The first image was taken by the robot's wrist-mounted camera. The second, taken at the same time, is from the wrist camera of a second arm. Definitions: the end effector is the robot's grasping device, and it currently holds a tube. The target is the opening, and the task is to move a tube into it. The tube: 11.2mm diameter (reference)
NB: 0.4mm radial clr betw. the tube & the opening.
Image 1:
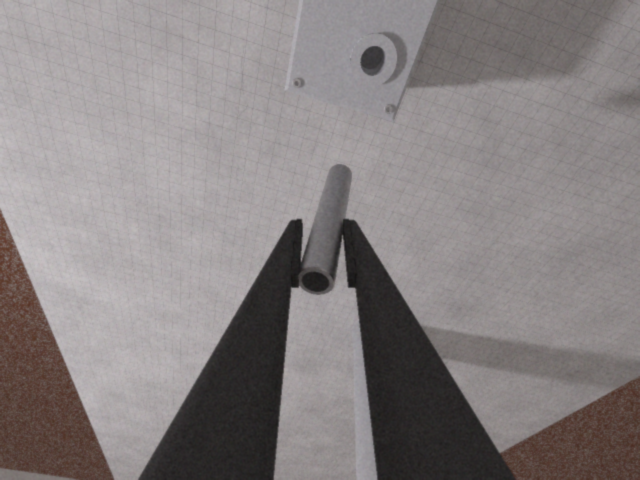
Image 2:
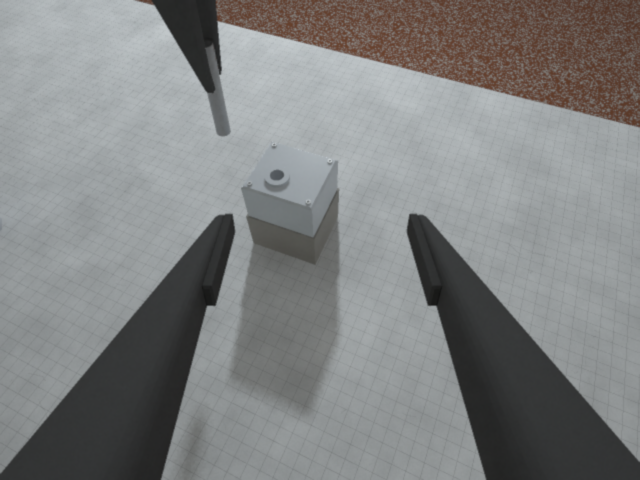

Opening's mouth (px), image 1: x=373, y=61
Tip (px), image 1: x=340, y=175
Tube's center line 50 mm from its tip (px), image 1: x=324, y=241
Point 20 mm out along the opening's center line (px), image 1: x=377, y=68
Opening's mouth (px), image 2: x=277, y=175
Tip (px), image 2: x=223, y=131
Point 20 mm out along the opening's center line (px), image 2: x=274, y=157
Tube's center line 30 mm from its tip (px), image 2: x=216, y=97
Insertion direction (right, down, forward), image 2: [0.02, 0.53, 0.85]
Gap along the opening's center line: 29.2 mm
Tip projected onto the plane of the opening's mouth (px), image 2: x=230, y=158
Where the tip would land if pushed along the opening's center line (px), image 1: x=340, y=151

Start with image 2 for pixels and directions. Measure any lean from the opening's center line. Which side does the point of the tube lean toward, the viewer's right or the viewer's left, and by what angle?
The viewer's left, 2°

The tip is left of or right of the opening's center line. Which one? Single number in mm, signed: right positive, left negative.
-34.2

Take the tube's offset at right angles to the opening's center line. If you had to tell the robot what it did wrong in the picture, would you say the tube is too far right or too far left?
I'd say it's too far left.

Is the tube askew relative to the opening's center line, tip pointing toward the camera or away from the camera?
Toward

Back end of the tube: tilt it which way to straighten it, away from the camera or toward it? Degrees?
Toward the camera, 5°

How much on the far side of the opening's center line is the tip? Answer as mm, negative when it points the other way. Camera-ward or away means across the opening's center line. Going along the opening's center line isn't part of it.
+28.0
